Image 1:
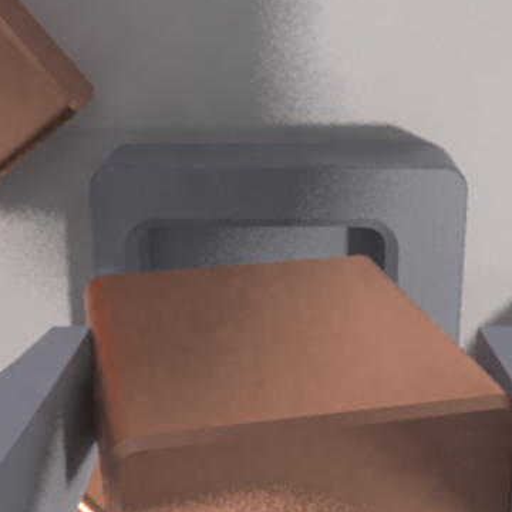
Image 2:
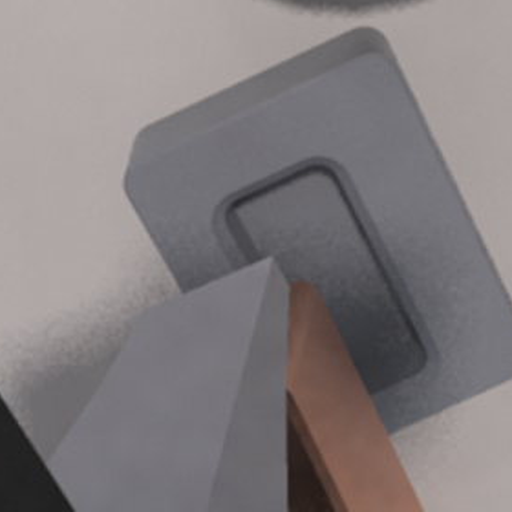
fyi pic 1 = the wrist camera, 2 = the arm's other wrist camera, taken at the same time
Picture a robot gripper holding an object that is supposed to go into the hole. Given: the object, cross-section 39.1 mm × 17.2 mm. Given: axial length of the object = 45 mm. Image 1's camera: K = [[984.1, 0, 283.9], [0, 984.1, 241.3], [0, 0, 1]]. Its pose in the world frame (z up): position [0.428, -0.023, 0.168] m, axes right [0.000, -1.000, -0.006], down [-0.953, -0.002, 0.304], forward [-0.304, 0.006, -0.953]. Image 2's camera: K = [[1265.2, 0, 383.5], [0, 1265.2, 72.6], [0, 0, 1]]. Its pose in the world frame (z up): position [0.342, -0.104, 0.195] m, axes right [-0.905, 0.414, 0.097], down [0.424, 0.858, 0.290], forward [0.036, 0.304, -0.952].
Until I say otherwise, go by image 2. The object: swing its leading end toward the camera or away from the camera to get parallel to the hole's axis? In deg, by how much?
Toward, 13°
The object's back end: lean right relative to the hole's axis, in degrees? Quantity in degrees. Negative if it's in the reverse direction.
-5
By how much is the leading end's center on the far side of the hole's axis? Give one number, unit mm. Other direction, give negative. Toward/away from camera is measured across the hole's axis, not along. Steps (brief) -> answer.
Image 2: leading end at [315, 427], hole at [329, 295]
Image 1: leading end at [234, 323], hole at [261, 285]
Let g be the gap along the axis, d the offset away from image 2's camera, and s the offset to the right in image 2
s ≈ -4.0 mm
In image 2 it looks 17.2 mm out along the axis: 0.45 g + 0.89 d + 0.02 s = 17.2
In image 1 it looks -3.2 mm across the axis (right is positive): -0.96 d - 0.27 s = -3.2
Solving: g = 29.6 mm, d = 4.5 mm
Final answer: 4.5
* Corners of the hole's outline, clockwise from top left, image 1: [135, 230], [387, 230], [383, 338], [140, 337]
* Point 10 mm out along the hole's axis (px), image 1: [259, 307]
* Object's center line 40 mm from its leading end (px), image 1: [312, 477]
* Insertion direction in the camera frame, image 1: [0.01, -0.30, 0.95]
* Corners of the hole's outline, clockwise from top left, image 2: [216, 213], [328, 161], [436, 372], [330, 421]
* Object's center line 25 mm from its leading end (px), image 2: [301, 504]
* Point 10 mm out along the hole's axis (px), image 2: [333, 326]
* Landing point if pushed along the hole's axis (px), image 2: [306, 323]
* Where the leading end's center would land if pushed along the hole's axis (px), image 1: [244, 254]
